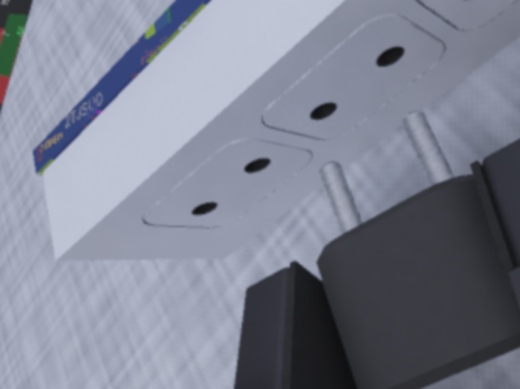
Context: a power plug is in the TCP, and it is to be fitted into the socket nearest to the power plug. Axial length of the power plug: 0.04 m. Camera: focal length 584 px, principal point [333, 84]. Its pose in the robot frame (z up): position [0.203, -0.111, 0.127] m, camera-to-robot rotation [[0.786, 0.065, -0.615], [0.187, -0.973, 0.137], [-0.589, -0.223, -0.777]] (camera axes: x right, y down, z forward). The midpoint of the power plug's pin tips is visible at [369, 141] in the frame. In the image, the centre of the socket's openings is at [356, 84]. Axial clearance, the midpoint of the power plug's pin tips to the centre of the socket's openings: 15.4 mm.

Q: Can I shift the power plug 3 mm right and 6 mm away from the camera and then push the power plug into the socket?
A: Not yet. Tilt the power plug's back end 4° right, pivoting on its leading end. Twist it 5° counterclockwise, as seen from its back end. Then make that move, and push it straight in.

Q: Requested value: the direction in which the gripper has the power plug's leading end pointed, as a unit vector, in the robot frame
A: [-0.61, 0.79, 0.00]

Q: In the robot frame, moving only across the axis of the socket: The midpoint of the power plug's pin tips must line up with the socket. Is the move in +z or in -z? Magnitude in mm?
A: 7 mm -z

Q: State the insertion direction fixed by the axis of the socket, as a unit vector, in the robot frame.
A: [-0.66, 0.75, 0.00]

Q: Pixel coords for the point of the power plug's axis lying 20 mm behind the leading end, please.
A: [411, 242]

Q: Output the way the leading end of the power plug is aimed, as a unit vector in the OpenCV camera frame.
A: [-0.33, -0.81, 0.49]

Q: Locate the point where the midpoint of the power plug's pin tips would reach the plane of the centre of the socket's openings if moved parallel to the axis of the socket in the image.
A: [337, 77]

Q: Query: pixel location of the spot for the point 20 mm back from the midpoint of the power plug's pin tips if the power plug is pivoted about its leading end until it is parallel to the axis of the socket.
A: [418, 239]

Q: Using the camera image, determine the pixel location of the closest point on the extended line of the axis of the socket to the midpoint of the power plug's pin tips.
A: [387, 146]
